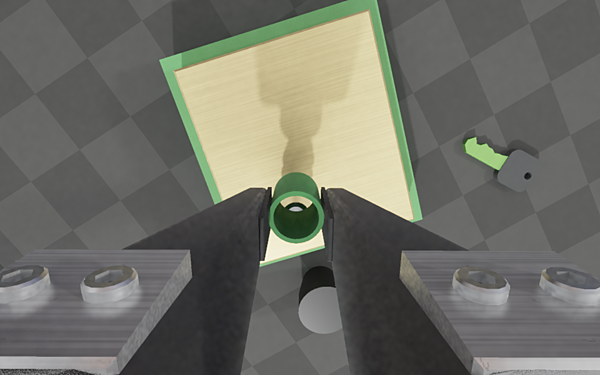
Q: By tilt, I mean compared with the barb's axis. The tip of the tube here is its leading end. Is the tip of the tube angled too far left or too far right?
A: Too far right

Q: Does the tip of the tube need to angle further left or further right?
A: Further left

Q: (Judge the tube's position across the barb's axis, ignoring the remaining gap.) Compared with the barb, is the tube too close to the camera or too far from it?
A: Too close

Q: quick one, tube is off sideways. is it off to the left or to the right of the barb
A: to the right
